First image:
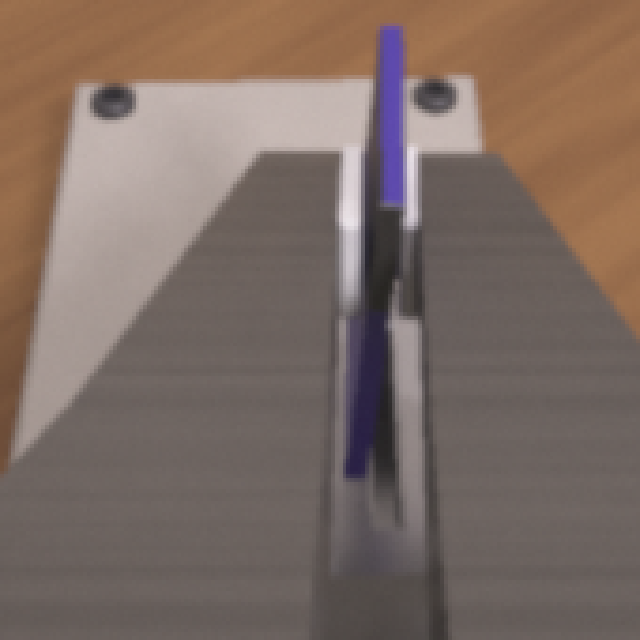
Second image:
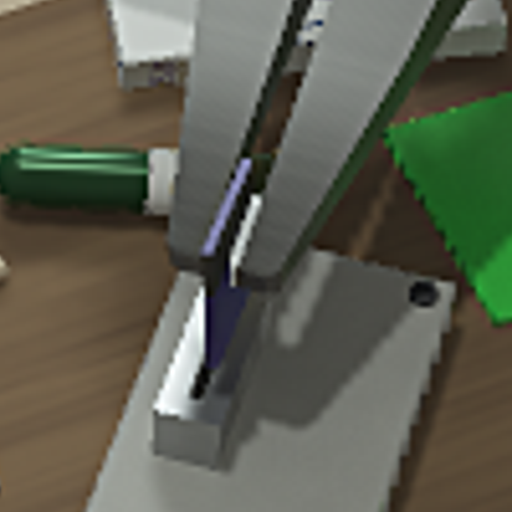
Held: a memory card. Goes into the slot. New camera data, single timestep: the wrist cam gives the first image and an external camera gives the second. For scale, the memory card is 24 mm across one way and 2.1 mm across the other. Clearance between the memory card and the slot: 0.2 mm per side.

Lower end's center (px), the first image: (356, 377)
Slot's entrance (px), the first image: (383, 420)
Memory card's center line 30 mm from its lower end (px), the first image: (390, 127)
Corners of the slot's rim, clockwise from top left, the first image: (367, 327), (391, 327), (401, 525), (374, 525)
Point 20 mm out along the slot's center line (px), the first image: (383, 265)
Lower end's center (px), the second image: (232, 322)
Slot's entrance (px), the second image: (214, 349)
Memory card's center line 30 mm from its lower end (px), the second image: (227, 213)
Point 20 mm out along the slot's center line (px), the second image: (221, 281)
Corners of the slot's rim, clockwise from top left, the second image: (226, 300), (238, 303), (202, 399), (189, 395)
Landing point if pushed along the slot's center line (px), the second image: (229, 346)
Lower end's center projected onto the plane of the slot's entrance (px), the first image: (356, 433)
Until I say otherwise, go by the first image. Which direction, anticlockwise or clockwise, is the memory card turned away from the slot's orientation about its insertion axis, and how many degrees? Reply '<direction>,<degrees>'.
clockwise,2
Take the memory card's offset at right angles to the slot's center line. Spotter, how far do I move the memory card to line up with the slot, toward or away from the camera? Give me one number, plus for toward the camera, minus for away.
-1.5 mm
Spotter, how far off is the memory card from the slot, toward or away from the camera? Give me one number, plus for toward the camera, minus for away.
+1.5 mm
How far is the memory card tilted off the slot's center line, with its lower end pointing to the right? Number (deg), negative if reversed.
-6
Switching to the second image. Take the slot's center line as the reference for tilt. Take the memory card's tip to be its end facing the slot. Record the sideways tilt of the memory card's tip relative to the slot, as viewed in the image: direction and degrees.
Right, 6°
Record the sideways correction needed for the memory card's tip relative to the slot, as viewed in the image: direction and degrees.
Left, 6°
